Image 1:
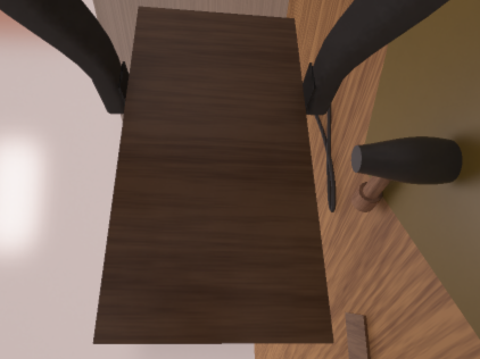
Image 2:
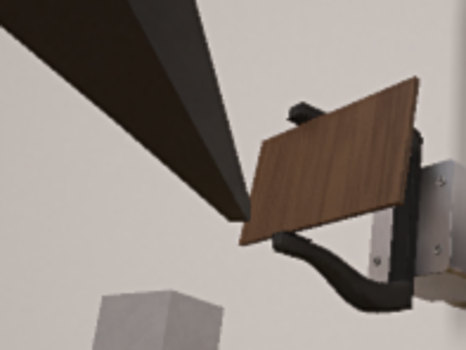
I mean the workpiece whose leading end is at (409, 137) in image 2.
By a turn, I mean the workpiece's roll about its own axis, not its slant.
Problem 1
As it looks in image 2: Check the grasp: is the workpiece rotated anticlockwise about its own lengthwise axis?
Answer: no
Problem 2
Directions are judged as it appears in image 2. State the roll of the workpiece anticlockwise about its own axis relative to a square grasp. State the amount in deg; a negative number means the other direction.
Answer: -5
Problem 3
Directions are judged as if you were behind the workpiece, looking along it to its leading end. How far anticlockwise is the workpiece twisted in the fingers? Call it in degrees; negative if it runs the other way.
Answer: 5
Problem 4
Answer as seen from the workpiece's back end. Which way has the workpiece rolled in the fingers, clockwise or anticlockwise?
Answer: anticlockwise
